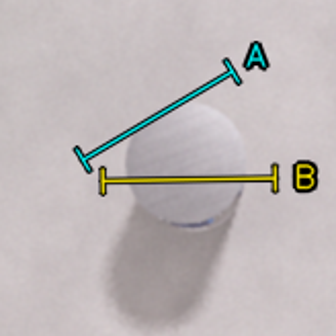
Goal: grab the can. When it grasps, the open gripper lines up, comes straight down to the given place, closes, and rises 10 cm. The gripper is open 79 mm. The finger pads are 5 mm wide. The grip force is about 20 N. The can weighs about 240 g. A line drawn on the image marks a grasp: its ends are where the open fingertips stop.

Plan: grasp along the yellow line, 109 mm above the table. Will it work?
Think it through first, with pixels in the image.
Open fingertips: [102, 181] and [275, 178]
Way in: clear.
The fingers overlap it by 25 mm from their tips.
Width at the pads: 51 mm
Once gripped, the pads press on it about 5° from head-on.
Weight: about 240 g
Center of mass: [191, 173], 6 mm horizontally from the middle of where it's gripped
The pads can hold that.
Answer: Yes.
